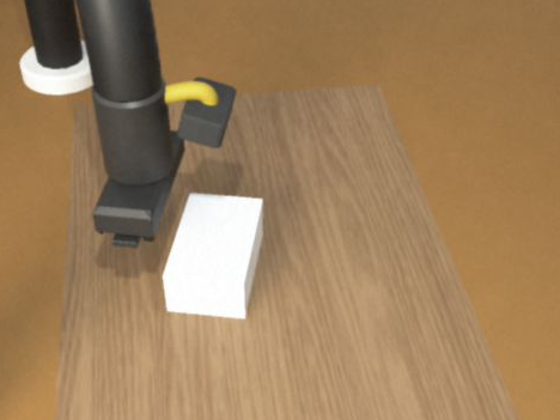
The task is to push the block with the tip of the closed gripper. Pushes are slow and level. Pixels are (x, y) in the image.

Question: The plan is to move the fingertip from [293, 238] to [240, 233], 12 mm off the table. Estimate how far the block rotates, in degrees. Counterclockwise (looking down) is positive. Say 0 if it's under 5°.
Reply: 16

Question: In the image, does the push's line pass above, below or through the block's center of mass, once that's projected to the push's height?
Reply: Above it

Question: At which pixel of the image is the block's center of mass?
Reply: [216, 253]
